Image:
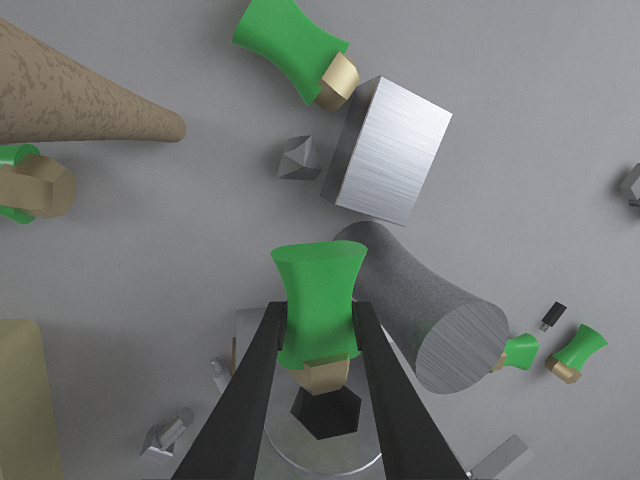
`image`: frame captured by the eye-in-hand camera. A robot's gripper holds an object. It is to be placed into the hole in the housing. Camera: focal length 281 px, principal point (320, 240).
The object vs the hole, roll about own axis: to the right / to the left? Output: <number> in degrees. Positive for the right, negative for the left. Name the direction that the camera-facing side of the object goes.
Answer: 1
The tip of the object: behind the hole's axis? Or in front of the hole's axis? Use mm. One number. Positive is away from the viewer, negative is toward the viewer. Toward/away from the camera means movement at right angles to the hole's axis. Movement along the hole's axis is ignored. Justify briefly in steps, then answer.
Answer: Tip at (319, 374), hole at (327, 405)
Gap along the axis ≈ 8.3 mm
Pushed straight in, it lands at (318, 390)
Its miss has a component of 13.4 px away from the viewer
Scale that way ≈ 2.01 px/mm
Offset = 13.4 / 2.01 = 6.7 mm
So: 6.7
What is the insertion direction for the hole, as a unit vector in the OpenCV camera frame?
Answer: [-0.08, 0.95, 0.30]
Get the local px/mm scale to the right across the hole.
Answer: 2.5
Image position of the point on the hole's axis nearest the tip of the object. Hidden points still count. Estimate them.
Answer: (328, 388)
